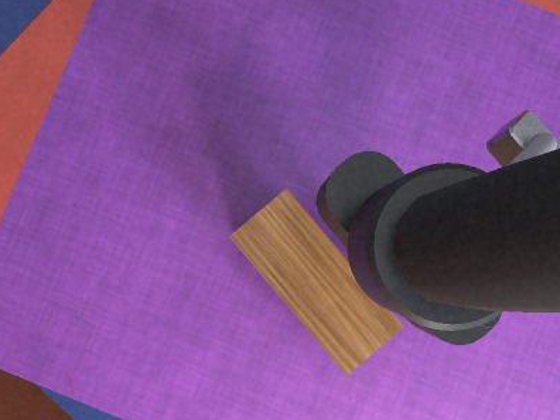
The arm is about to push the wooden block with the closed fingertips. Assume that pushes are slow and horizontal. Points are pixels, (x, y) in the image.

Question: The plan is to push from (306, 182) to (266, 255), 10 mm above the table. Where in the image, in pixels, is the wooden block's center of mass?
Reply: (312, 279)

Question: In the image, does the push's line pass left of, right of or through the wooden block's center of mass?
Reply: Left of it

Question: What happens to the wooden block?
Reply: It slides, and turns counterclockwise by about 35° (seen from above).
